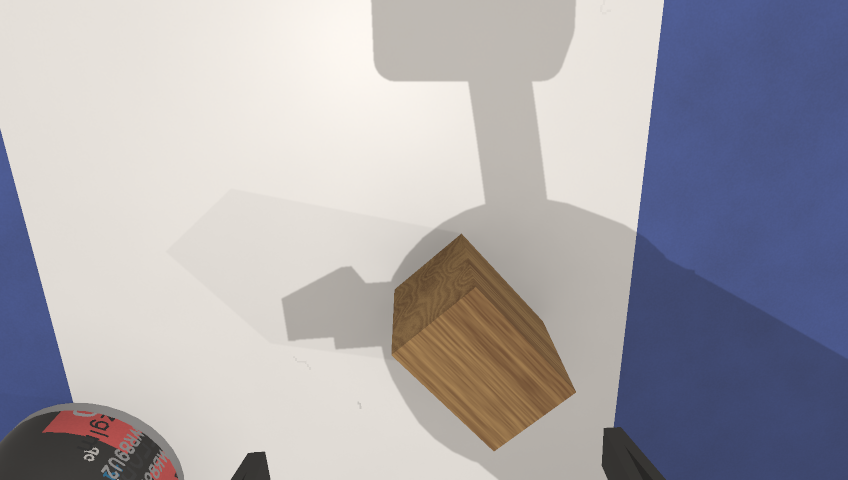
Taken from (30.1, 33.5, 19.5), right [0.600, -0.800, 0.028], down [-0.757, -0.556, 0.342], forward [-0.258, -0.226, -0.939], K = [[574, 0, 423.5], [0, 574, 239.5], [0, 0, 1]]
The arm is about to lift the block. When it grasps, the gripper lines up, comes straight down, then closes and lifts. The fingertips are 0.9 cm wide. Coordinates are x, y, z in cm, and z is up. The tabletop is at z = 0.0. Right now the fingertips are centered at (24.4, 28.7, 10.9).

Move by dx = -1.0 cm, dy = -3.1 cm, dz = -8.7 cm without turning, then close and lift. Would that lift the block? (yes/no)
yes

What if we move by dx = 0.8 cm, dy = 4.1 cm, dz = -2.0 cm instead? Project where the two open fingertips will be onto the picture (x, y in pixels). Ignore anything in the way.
(132, 275) and (445, 253)

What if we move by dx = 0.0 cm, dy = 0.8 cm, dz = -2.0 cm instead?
(258, 385) and (545, 365)
